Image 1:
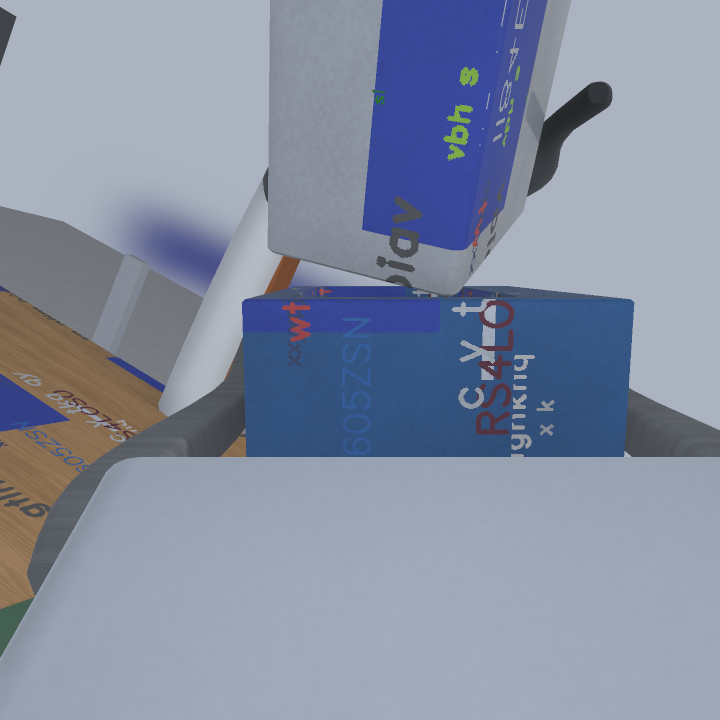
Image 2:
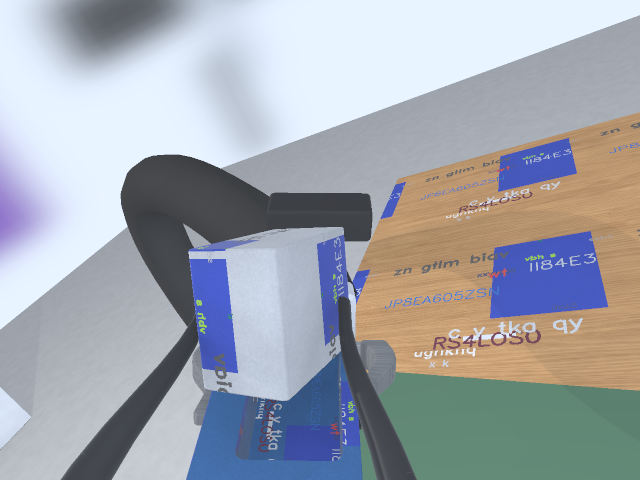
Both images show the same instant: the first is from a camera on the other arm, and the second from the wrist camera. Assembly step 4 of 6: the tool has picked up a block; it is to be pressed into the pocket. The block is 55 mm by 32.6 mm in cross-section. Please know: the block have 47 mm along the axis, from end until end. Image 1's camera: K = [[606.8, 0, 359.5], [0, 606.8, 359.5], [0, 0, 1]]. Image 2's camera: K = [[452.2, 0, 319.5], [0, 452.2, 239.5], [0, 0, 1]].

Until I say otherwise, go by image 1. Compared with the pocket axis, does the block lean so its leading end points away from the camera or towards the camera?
away
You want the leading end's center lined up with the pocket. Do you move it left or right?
left
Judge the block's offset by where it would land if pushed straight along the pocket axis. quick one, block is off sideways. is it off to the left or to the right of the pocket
to the right
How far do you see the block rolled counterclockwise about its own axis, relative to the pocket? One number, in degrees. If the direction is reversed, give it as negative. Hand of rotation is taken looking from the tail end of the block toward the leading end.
-23
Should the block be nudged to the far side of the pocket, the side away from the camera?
Yes
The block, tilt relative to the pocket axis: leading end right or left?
left
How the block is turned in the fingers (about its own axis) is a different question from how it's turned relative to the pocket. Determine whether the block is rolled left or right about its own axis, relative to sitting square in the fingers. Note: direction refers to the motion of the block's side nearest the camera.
left
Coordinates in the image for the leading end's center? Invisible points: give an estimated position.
(412, 228)
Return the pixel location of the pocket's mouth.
(395, 290)
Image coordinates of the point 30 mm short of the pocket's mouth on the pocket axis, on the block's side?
(397, 131)
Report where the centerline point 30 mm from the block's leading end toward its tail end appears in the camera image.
(436, 53)
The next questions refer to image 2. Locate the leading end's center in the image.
(285, 362)
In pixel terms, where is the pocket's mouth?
(294, 390)
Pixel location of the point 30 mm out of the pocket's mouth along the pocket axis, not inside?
(291, 328)
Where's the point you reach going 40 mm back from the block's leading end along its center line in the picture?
(275, 255)
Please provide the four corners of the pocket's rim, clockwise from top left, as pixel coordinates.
(258, 337), (339, 338), (343, 461), (233, 459)
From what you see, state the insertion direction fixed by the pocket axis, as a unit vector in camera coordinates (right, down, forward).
[0.00, 0.87, 0.49]
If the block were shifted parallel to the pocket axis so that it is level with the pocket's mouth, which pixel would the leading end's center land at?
(286, 385)
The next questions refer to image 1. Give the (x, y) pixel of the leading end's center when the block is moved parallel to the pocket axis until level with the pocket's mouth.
(412, 291)
